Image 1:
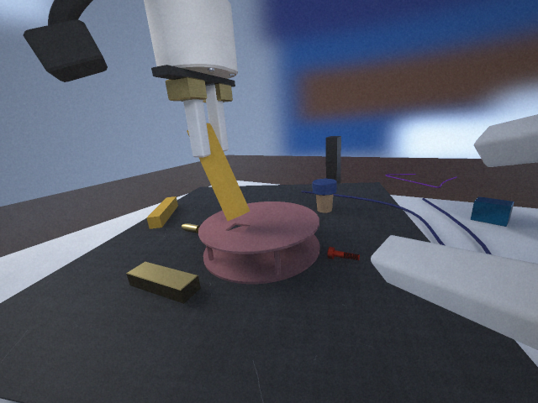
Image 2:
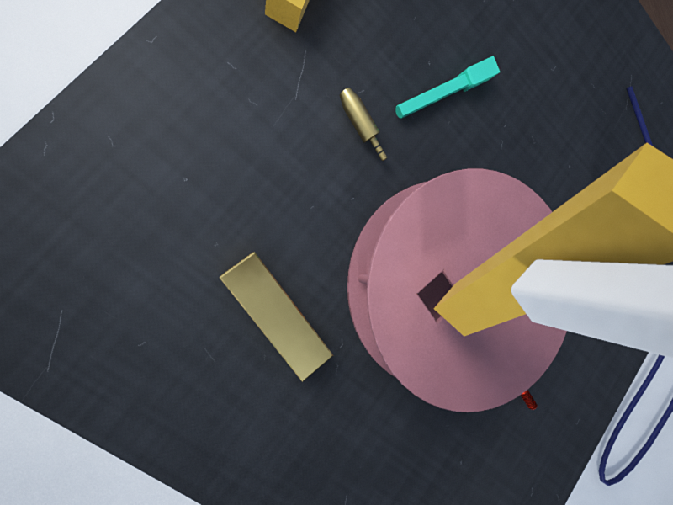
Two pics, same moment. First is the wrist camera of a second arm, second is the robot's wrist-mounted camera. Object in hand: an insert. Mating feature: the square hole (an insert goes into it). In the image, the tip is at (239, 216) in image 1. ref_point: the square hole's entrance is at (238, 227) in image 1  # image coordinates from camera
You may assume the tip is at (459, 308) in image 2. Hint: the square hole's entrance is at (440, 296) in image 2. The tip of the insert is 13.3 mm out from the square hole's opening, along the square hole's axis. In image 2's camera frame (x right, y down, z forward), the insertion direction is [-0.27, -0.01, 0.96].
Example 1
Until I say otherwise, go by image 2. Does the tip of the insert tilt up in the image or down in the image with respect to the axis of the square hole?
down
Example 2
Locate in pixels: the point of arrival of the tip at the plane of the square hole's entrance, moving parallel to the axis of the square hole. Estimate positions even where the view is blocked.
(442, 304)
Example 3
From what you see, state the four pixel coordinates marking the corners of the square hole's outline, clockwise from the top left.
(417, 293), (444, 270), (463, 298), (437, 322)
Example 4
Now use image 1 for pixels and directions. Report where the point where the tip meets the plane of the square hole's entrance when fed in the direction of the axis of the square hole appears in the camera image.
(240, 228)
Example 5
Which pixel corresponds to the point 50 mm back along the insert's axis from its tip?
(217, 169)
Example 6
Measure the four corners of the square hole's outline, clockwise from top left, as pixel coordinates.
(225, 230), (235, 222), (250, 224), (241, 232)
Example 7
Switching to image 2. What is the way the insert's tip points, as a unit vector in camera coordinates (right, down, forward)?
[-0.08, 0.39, 0.92]
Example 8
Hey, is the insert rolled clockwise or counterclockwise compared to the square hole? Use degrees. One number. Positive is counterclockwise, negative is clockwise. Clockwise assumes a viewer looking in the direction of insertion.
+4
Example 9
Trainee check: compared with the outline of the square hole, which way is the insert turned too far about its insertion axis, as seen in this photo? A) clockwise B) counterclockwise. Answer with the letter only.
B
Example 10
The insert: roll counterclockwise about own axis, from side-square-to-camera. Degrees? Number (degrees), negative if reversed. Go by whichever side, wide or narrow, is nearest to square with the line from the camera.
+18
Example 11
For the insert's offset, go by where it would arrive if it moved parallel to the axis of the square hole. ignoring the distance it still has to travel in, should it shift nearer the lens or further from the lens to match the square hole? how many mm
nearer the lens, 2.0 mm
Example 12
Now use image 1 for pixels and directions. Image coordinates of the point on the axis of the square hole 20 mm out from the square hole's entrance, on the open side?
(235, 208)
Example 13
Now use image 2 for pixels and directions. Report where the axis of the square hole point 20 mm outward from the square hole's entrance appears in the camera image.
(467, 302)
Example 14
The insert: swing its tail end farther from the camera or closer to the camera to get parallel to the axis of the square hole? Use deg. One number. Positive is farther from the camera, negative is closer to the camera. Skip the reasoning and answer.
+16
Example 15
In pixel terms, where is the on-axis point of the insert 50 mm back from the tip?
(527, 271)
